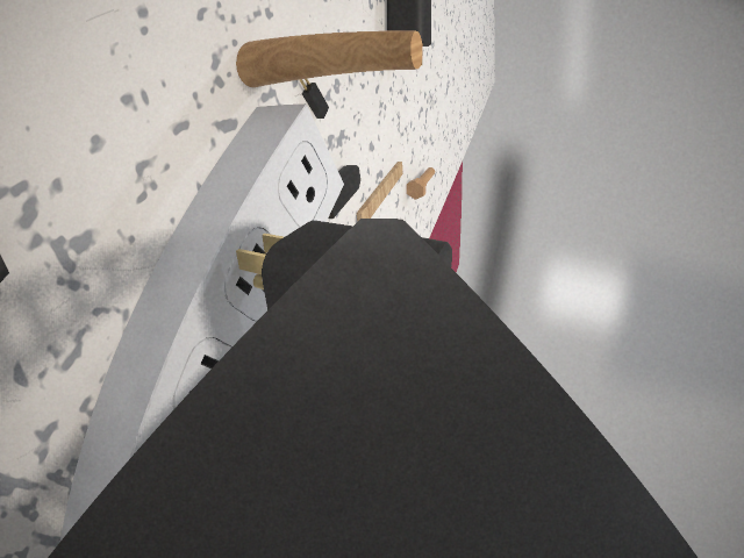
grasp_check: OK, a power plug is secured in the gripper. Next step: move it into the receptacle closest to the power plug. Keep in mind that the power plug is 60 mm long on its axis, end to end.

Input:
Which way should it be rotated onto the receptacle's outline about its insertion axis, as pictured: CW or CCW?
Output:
CCW
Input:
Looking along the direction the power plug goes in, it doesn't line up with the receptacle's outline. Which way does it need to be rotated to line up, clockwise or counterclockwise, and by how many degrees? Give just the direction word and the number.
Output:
counterclockwise 36
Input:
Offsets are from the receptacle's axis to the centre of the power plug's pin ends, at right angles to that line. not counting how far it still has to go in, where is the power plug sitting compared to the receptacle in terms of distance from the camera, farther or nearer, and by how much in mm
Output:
nearer, 9.4 mm
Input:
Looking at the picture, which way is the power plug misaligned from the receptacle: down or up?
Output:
Up
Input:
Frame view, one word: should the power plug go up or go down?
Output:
down
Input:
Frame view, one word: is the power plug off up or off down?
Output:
up
